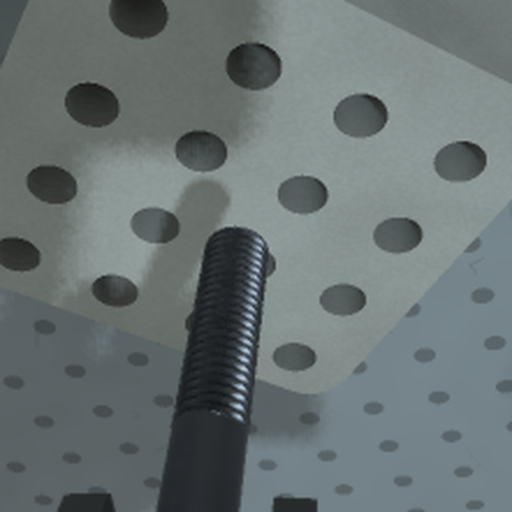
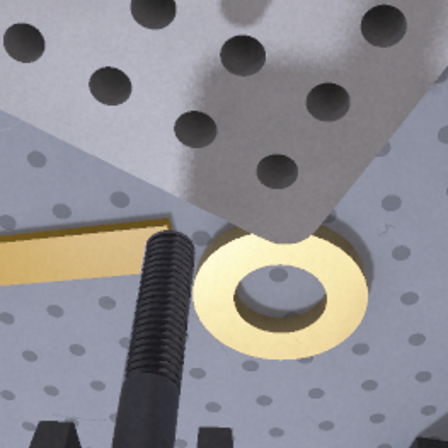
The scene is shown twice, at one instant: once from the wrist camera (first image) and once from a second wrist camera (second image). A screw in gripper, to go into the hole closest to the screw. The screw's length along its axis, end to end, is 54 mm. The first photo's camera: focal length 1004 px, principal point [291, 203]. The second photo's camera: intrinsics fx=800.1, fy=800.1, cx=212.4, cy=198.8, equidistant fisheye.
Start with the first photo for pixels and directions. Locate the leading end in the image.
[237, 249]
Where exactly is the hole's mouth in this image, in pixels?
[253, 66]
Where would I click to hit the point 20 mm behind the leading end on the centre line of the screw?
[218, 372]
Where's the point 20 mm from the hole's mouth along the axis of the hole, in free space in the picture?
[245, 149]
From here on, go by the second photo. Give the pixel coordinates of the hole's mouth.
[195, 129]
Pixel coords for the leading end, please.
[170, 247]
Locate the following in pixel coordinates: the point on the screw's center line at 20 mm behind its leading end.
[157, 344]
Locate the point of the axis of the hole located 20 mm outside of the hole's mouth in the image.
[183, 188]
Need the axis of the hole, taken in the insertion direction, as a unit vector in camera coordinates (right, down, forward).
[0.09, -0.58, 0.81]
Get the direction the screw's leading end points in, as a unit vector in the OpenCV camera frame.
[0.06, -0.62, 0.78]
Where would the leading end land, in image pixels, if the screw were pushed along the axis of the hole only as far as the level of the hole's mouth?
[195, 124]
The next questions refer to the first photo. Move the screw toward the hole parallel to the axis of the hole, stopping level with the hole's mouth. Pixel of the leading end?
[253, 73]
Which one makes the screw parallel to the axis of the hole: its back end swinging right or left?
right
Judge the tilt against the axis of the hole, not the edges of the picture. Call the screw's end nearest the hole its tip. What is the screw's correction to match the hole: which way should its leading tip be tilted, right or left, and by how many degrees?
Left, 2 degrees
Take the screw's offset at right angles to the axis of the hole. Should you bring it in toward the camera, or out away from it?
In toward the camera
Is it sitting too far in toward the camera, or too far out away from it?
Too far out away from it
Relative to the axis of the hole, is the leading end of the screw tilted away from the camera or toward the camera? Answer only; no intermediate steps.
away
